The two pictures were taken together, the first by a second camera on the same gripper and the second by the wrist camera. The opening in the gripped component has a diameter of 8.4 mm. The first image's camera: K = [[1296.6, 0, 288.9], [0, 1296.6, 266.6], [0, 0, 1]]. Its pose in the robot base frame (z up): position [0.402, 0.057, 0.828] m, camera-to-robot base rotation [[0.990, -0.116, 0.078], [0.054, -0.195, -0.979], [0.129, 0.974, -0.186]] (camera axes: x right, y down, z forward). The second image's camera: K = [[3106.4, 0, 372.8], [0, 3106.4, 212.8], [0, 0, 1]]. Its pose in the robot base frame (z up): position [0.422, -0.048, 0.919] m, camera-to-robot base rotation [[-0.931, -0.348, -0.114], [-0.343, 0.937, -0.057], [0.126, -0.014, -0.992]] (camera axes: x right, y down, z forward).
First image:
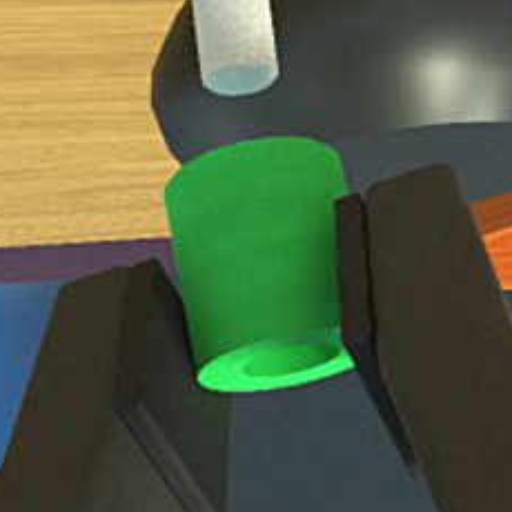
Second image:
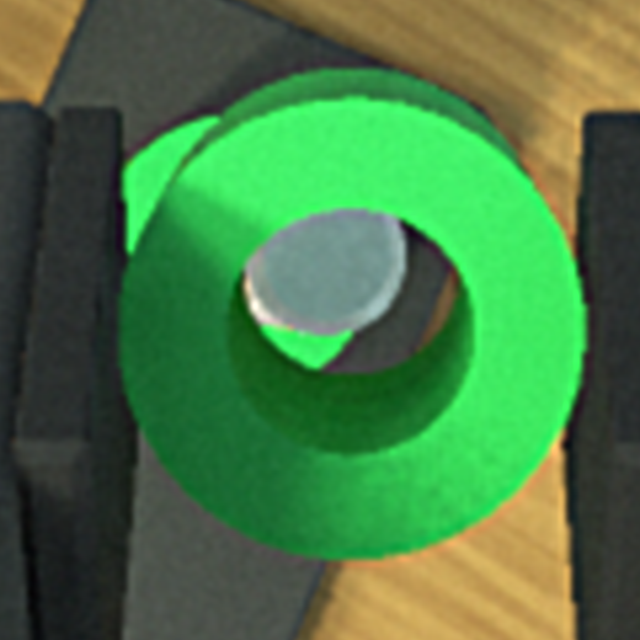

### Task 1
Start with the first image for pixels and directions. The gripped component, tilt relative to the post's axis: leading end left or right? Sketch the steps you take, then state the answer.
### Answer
Leading end at (251, 177)
10 mm back along its center line: (274, 284)
If it were straight, that would be at (266, 290)
The difference has a component of 9.3 px right
At about 11.79 px/mm, that's 9.3 / 11.79 = 0.8 mm
Its back end leans asin(0.8 / 10) = 5° that way, so its leading end points left
Answer: left
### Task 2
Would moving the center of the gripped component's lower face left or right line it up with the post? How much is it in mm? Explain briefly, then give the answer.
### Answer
Leading end at (251, 177), post at (241, 84)
Gap along the axis ≈ 8.6 mm
Pushed straight on, it lands at (239, 83)
Its miss has a component of 1.3 px left
Scale that way ≈ 11.34 px/mm
Offset = 1.3 / 11.34 = 0.1 mm
Answer: 0.1 mm right
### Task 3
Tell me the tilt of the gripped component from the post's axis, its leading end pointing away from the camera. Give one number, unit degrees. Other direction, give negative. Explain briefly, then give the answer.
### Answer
If it were straight, the gripped component would be seen about 75° from end-on
It's seen about 66° from end-on
Its back end leans 75 - 66 = 9° closer to the camera, so its leading end points farther from the camera
Answer: 9
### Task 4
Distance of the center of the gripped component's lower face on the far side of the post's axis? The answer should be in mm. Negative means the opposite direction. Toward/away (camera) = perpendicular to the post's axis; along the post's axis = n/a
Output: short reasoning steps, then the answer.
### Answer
Leading end at (251, 177), post at (241, 84)
Gap along the axis ≈ 8.6 mm
Pushed straight on, it lands at (239, 83)
Its miss has a component of 1.9 px closer to the camera
Scale that way ≈ 3.73 px/mm
Offset = 1.9 / 3.73 = 0.5 mm
Answer: -0.5
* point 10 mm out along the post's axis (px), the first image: (255, 193)
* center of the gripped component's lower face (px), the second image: (351, 268)
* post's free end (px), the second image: (327, 255)
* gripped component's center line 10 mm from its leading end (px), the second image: (351, 303)
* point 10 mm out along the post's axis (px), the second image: (356, 254)
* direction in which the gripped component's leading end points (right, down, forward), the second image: [-0.01, -0.11, 0.99]
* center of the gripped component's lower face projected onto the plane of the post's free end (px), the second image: (326, 267)
